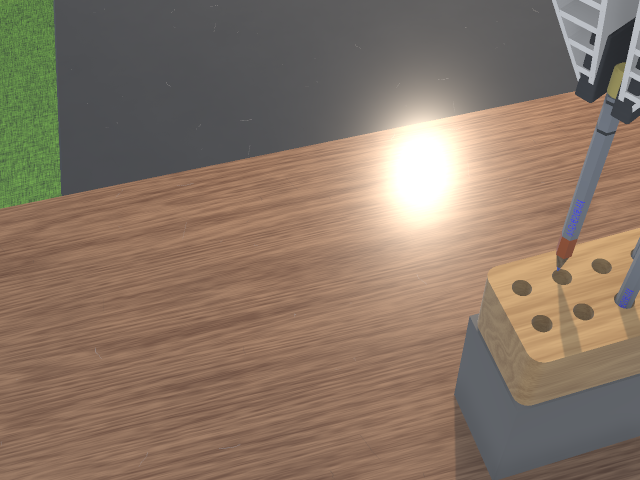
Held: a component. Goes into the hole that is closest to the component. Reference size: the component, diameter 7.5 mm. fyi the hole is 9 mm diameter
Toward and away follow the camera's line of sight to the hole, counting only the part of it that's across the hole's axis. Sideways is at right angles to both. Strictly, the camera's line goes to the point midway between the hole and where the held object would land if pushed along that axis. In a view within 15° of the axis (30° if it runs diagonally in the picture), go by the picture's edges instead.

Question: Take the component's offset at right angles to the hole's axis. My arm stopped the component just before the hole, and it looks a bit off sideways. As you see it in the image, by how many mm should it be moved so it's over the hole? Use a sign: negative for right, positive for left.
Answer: -2.7 mm
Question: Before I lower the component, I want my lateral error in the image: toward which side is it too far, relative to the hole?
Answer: The left.
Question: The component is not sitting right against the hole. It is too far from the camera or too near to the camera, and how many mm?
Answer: Too far from the camera, by 1.3 mm.
